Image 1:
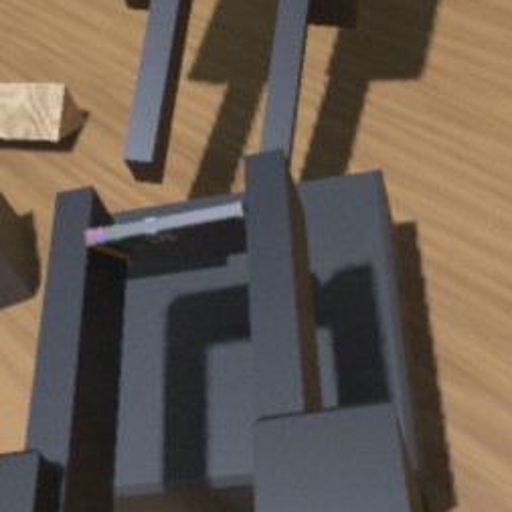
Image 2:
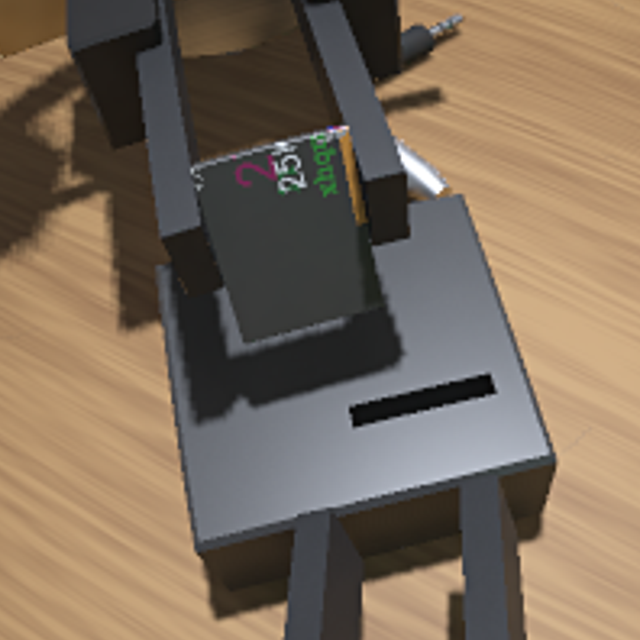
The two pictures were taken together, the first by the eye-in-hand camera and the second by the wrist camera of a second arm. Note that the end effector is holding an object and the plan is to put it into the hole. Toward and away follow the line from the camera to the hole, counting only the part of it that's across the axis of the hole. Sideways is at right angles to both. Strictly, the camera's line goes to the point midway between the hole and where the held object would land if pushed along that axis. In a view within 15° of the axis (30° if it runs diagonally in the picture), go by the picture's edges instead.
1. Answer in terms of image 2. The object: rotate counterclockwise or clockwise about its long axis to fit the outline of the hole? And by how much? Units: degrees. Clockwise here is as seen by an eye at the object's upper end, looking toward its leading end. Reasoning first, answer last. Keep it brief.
Across its leading end, its midline runs from [243, 342] to [382, 304]
Matched to the hole, that would run from [243, 341] to [383, 305]
So it's rolled about 2° counterclockwise
Final answer: Clockwise, 2°
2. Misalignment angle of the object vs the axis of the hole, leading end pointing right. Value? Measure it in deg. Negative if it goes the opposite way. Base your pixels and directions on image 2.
3
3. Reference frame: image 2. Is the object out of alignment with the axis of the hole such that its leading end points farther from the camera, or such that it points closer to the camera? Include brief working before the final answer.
If it were straight, the object would be seen about 34° from end-on
It's seen about 61° from end-on
Its upper end leans 61 - 34 = 27° farther from the camera, so its leading end points closer to the camera
Final answer: Closer
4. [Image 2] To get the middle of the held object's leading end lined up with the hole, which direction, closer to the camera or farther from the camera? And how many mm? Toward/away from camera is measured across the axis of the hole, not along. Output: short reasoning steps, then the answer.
Image 2: leading end at [313, 323], hole at [422, 399]
Image 1: leading end at [216, 252], hole at [164, 265]
Let g be the gap along the axis, d the offset away from image 2's camera, and s the offset to the right in image 2
s ≈ -16.4 mm
In image 2 it looks 14.1 mm out along the axis: 0.46 g + 0.88 d + 0.1 s = 14.1
In image 1 it looks -2.5 mm out along the axis: 0.63 g - 0.66 d + 0.4 s = -2.5
Solving: g = 16.3 mm, d = 9.4 mm
Final answer: Closer, 9.4 mm
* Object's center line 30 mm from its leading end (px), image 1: [166, 225]
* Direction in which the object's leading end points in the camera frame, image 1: [0.23, 0.19, 0.95]
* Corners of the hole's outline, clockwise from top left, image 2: [348, 406], [490, 372], [497, 393], [353, 428]
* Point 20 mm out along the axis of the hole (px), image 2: [418, 341]
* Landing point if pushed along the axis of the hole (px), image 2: [325, 370]
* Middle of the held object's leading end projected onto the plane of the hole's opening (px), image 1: [239, 300]
